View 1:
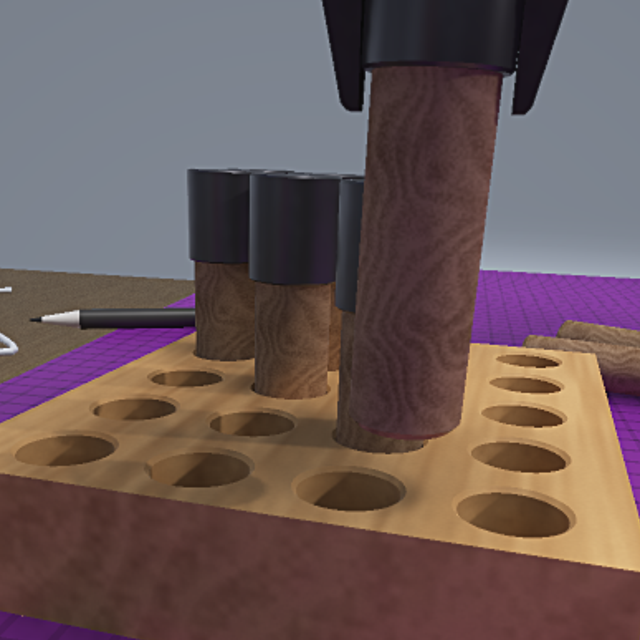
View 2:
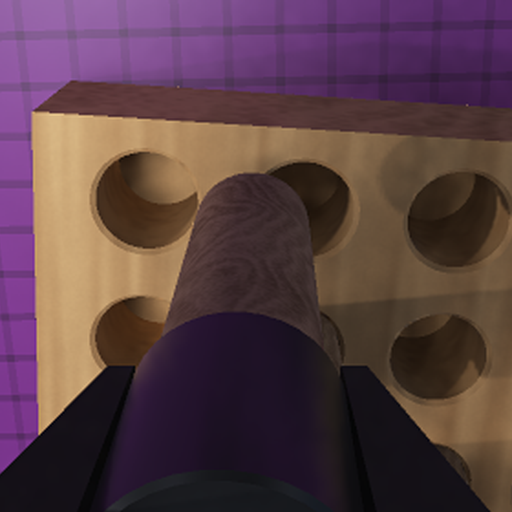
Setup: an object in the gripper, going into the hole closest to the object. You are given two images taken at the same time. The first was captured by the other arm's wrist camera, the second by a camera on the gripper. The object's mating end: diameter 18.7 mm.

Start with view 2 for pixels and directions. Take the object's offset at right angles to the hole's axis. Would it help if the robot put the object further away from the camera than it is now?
Yes
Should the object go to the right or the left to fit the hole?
It should go to the right.
